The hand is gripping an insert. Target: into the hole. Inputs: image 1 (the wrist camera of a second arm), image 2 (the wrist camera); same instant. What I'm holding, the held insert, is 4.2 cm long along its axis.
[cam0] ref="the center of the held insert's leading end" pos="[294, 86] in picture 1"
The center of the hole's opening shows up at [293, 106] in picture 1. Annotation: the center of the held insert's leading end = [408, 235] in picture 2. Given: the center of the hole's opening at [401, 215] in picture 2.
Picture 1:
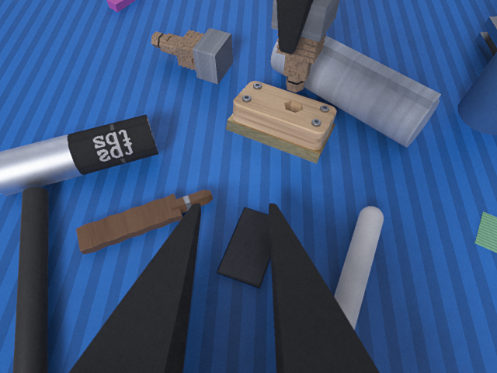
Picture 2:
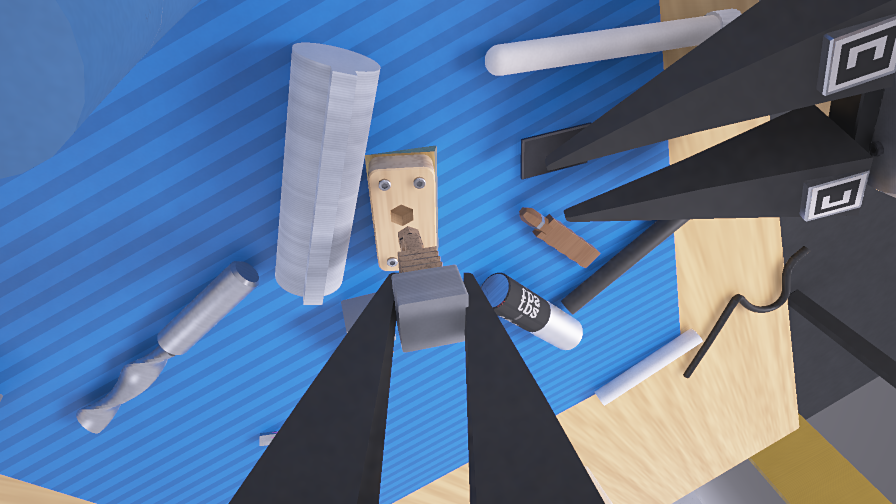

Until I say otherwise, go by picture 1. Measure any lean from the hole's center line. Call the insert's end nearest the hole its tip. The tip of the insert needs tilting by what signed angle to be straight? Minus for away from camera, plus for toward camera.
+7°

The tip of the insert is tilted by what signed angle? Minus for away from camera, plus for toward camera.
-7°

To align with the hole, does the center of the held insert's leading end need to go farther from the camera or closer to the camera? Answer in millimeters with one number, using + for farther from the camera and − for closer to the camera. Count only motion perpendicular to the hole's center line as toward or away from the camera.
1.4

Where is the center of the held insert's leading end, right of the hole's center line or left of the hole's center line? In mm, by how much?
left, 1.4 mm

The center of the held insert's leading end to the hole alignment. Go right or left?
right

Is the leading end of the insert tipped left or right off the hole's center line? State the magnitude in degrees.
right, 2 deg

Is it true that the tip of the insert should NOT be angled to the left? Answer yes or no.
no

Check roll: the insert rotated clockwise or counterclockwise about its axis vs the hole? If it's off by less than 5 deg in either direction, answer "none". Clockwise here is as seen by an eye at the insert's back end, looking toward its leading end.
none
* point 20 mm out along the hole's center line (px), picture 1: [301, 66]
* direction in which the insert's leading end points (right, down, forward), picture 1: [-0.02, 0.58, 0.81]
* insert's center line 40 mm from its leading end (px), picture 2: [432, 318]
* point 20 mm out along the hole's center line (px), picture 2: [404, 249]
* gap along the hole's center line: 11.0 mm
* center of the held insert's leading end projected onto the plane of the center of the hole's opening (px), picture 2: [406, 217]
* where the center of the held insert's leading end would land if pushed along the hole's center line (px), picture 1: [290, 107]
